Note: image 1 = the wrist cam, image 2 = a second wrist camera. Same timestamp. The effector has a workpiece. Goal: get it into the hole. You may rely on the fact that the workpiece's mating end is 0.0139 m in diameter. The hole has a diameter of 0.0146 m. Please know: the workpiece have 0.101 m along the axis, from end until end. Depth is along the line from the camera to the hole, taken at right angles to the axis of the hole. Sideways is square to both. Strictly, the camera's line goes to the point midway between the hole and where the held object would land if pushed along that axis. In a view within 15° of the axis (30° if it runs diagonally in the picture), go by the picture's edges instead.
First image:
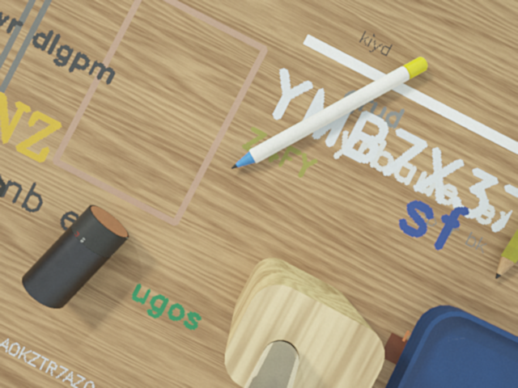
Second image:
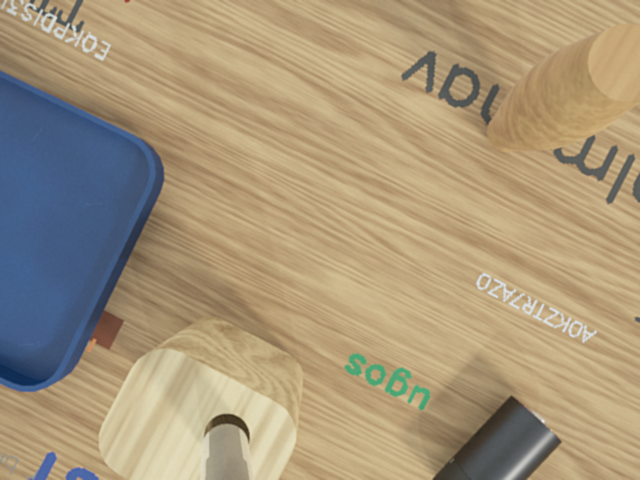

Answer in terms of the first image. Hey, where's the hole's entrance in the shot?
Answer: (280, 358)

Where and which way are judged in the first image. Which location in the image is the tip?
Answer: (280, 358)

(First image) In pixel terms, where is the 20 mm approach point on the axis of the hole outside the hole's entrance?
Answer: (283, 381)

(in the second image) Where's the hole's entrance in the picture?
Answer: (226, 436)

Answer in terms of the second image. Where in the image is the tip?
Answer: (225, 445)

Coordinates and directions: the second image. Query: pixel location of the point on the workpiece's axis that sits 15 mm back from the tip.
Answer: (226, 466)

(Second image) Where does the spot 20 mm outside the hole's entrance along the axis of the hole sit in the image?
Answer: (214, 463)

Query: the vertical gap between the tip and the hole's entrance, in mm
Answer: 4

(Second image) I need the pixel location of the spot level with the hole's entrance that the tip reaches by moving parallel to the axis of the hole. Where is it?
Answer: (227, 440)

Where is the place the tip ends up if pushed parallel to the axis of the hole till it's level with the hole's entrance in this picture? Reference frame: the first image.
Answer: (280, 354)

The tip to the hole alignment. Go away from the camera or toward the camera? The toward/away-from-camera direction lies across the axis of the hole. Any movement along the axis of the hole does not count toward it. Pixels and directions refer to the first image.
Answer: away

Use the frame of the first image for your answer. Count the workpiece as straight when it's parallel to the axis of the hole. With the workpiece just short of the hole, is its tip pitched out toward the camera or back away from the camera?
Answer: Back away from the camera

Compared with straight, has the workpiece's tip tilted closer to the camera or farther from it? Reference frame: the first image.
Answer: Farther from the camera.

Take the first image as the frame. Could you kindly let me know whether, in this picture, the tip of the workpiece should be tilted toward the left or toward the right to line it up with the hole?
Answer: The tip should be tilted toward the left.

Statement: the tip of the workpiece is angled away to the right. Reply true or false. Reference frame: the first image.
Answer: true
